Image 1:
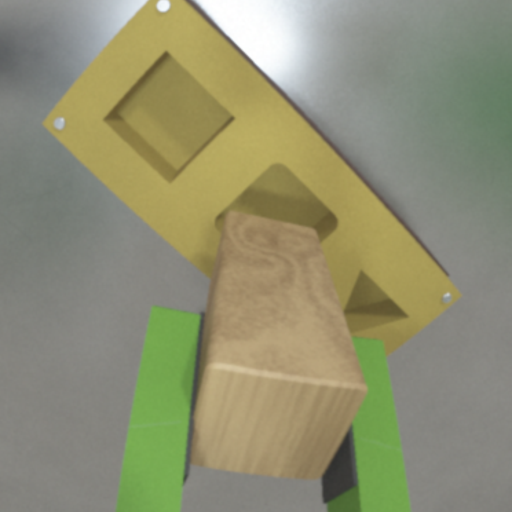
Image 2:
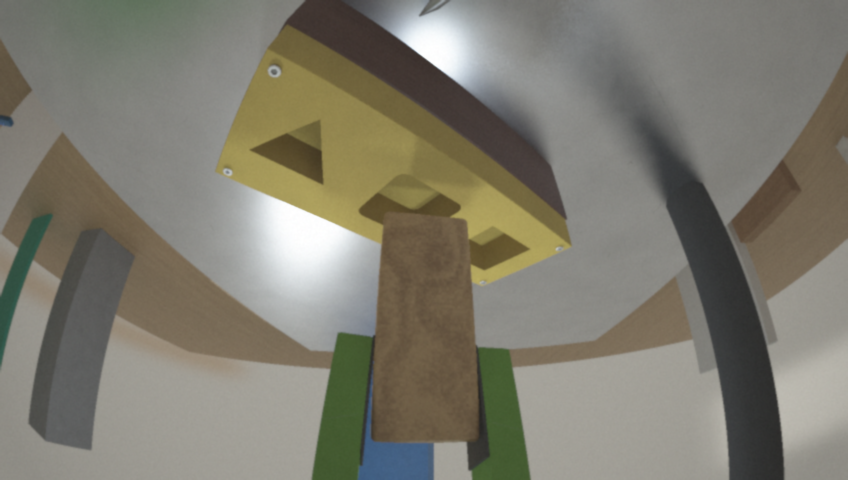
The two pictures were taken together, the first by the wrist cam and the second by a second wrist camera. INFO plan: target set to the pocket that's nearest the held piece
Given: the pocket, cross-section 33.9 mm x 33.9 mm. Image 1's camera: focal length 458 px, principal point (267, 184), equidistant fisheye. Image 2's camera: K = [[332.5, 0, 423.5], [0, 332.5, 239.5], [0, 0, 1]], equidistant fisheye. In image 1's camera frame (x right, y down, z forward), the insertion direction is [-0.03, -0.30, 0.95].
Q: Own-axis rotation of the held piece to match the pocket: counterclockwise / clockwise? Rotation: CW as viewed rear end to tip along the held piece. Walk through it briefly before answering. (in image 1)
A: Across its tip, its midline runs from (219, 250) to (303, 268)
Matched to the pocket, that would run from (230, 231) to (291, 286)
So it's rolled about 32° counterclockwise
=> Clockwise
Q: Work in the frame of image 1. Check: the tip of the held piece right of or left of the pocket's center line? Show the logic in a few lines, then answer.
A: Tip at (261, 259), pocket at (276, 223)
Gap along the axis ≈ 17.5 mm
Pushed straight in, it lands at (260, 238)
Its miss has a component of 17.3 px left
Scale that way ≈ 2.8 px/mm
Offset = 17.3 / 2.8 = 6.2 mm
=> Left
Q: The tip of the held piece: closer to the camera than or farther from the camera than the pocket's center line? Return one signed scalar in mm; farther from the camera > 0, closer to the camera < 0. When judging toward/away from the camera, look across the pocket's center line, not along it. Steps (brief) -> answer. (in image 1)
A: Image 1: tip at (261, 259), pocket at (276, 223)
Image 2: tip at (420, 236), pocket at (409, 209)
Let g be the gap along the axis, d the offset away from image 1's camera, and s the offset to the right in image 1
s ≈ -6.2 mm
In image 1 it looks 11.1 mm out along the axis: 0.38 g + 0.92 d + 0.05 s = 11.1
In image 2 it looks 10.1 mm out along the axis: 0.8 g - 0.59 d + 0.14 s = 10.1
Solving: g = 17.5 mm, d = 5.2 mm
=> +5.2
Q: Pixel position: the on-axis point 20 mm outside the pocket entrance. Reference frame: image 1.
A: (280, 247)
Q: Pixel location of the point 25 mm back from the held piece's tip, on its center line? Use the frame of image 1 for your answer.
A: (263, 300)
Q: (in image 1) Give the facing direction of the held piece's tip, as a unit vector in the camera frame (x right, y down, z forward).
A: [-0.03, -0.30, 0.95]
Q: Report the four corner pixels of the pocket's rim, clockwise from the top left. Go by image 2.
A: (354, 212), (402, 170), (465, 207), (414, 239)
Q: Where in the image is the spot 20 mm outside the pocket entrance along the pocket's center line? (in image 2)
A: (407, 250)
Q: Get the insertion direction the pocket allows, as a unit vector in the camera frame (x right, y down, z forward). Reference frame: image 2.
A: [0.00, -0.85, 0.53]
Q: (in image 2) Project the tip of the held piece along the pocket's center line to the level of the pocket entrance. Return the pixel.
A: (421, 200)
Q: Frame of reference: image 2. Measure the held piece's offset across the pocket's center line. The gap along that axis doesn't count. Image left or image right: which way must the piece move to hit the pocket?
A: Image left
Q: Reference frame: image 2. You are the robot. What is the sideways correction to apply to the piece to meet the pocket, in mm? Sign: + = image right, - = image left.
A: -5.0 mm
